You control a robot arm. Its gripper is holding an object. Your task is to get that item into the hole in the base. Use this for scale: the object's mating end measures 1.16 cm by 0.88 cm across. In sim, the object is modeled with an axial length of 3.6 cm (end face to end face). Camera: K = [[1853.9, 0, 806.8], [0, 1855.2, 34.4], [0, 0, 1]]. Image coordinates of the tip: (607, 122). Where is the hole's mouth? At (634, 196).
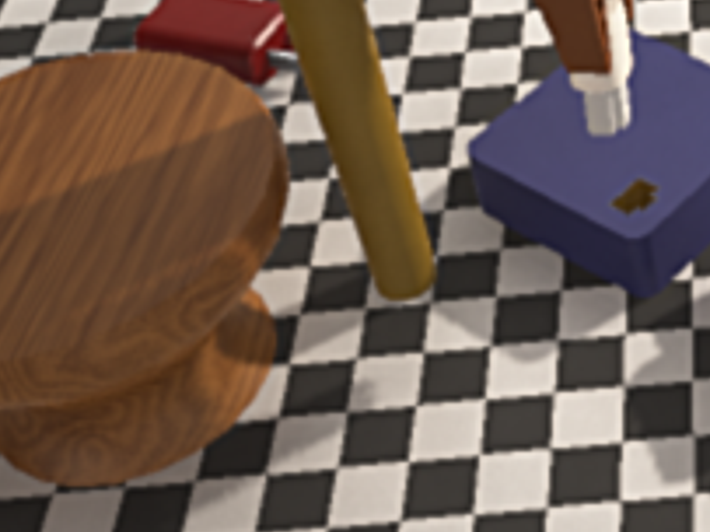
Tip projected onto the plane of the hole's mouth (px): (621, 196)
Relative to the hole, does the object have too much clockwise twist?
No.
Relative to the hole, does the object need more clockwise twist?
Yes.
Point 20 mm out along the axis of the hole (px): (624, 141)
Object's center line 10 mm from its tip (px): (603, 90)
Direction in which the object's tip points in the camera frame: [0.04, 0.84, 0.54]
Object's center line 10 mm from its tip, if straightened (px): (601, 93)
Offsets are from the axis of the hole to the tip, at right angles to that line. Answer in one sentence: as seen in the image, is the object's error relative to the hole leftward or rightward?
Its error is leftward.
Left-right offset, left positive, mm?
3.4 mm
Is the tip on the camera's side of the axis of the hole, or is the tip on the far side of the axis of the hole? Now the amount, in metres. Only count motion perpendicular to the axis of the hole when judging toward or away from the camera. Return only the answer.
0.0010 m to the far side
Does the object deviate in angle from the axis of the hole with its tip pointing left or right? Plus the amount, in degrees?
3 degrees left
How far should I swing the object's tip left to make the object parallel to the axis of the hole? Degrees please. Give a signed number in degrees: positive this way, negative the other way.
-3
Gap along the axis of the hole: 0.0270 m
